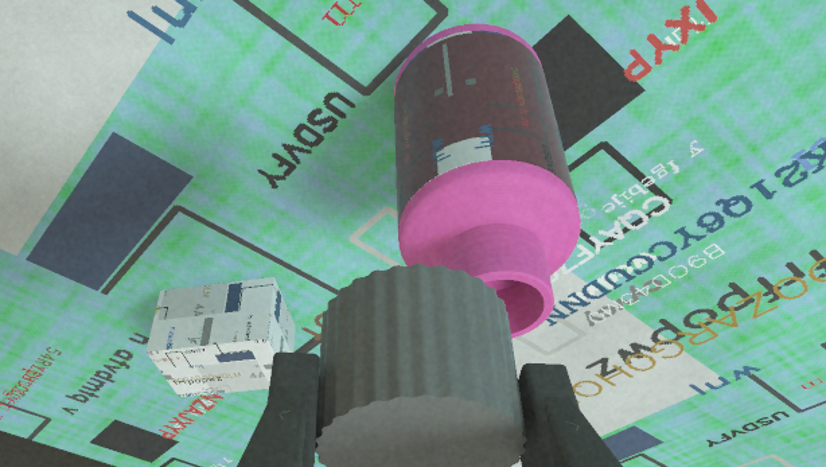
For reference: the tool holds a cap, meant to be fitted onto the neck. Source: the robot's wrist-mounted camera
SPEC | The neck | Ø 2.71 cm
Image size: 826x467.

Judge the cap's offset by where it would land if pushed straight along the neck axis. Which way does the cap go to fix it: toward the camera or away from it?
Away from the camera, 35.4 mm.
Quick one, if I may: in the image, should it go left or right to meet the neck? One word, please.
right
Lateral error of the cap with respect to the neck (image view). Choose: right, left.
Left
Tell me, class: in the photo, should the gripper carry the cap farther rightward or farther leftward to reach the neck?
It should carry it farther rightward.
